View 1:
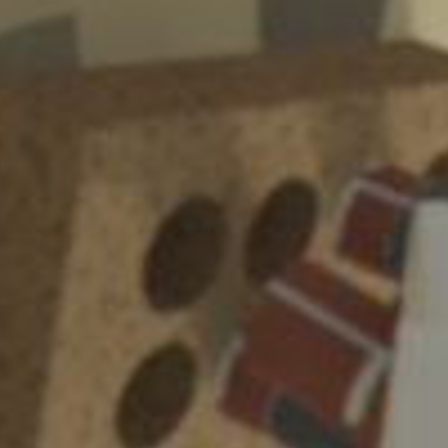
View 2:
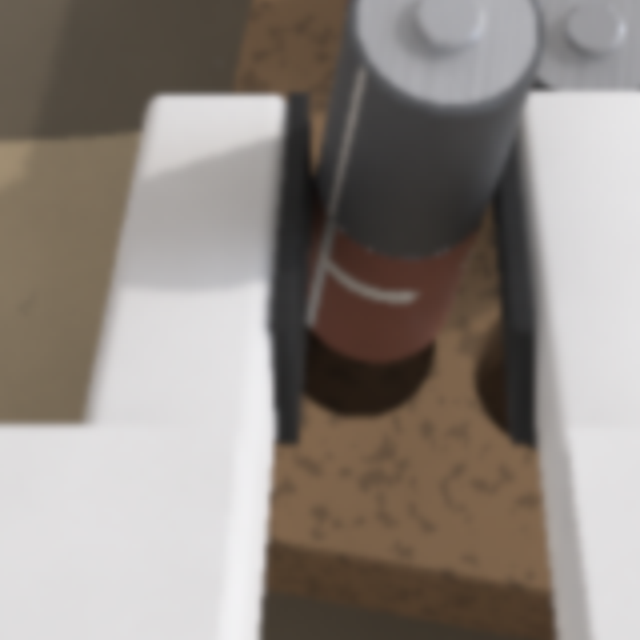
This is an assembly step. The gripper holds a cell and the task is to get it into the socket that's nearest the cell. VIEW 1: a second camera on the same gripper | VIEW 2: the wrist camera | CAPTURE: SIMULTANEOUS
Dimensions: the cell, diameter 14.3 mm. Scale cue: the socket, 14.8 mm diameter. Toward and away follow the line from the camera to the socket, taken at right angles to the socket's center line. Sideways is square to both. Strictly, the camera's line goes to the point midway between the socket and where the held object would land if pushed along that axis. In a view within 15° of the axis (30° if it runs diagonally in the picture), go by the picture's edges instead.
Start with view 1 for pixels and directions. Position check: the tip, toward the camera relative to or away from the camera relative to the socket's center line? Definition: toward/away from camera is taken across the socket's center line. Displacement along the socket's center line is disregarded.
away
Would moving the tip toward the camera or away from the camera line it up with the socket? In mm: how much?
1 mm toward
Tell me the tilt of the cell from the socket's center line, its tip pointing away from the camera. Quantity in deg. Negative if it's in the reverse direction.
-5
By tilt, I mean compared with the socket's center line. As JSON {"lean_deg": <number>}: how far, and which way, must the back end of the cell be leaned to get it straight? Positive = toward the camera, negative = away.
{"lean_deg": 5}
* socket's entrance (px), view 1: (185, 254)
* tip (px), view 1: (280, 314)
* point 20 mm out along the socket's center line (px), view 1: (323, 320)
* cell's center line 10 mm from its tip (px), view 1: (351, 358)
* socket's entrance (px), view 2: (358, 342)
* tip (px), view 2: (373, 286)
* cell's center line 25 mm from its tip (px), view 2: (406, 170)
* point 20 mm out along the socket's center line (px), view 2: (351, 263)
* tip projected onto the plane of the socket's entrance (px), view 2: (377, 340)
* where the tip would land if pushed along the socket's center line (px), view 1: (185, 268)
